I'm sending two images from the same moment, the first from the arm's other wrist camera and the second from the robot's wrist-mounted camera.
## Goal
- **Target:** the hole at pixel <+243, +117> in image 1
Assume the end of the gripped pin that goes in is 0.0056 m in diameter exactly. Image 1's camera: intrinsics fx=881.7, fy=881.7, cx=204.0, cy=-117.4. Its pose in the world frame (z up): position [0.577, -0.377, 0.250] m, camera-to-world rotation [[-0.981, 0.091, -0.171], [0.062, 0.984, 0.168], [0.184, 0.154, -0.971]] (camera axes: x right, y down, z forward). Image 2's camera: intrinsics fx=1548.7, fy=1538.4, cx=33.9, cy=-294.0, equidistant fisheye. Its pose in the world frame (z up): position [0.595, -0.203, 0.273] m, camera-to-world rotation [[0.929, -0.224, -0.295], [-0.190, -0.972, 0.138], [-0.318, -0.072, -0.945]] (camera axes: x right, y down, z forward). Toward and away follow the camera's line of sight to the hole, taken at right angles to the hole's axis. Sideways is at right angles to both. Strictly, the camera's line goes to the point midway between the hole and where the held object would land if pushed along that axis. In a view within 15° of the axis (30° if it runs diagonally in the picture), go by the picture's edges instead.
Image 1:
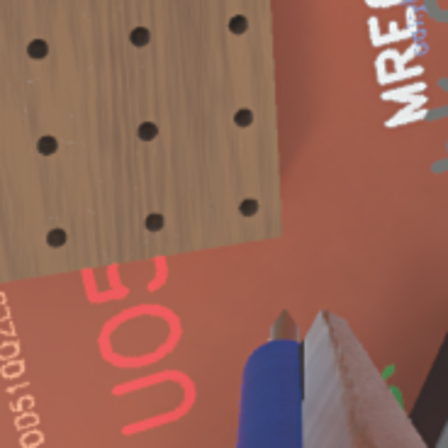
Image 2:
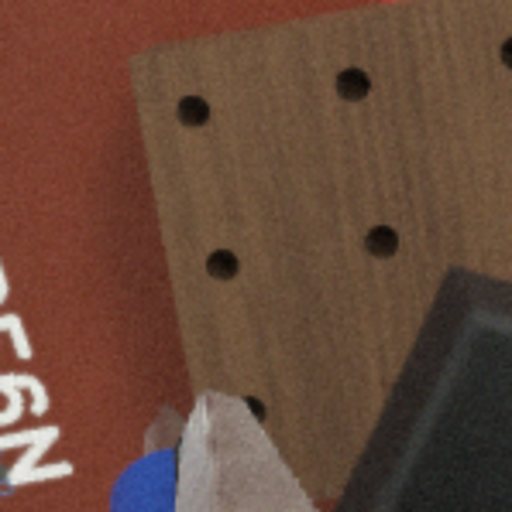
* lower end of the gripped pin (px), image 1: (284, 310)
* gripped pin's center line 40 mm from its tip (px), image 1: (284, 443)
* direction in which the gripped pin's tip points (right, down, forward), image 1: [0.09, -0.02, 1.00]
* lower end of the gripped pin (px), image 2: (166, 406)
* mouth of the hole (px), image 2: (222, 265)
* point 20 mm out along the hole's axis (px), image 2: (196, 298)
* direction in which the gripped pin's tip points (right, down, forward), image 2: [0.03, -0.02, 1.00]
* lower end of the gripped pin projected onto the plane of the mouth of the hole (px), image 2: (279, 238)
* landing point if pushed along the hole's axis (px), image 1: (207, 133)
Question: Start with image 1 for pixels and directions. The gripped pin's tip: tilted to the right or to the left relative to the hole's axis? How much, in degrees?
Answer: right, 11°
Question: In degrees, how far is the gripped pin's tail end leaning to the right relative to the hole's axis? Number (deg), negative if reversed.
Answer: -11
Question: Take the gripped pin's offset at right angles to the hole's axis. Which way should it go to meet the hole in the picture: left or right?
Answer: Right
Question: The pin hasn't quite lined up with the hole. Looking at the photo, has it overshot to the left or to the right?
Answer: It has overshot to the left.
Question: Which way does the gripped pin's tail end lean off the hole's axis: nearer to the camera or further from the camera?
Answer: nearer
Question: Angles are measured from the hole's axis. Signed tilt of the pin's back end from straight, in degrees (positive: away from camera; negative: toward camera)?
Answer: -14°
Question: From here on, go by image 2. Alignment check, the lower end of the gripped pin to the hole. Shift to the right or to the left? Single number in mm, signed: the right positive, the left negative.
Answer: -10
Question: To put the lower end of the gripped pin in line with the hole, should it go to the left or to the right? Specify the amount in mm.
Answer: left, 10 mm
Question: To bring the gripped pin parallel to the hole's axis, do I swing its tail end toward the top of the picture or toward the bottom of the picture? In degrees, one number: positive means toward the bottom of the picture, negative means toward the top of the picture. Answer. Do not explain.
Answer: -6
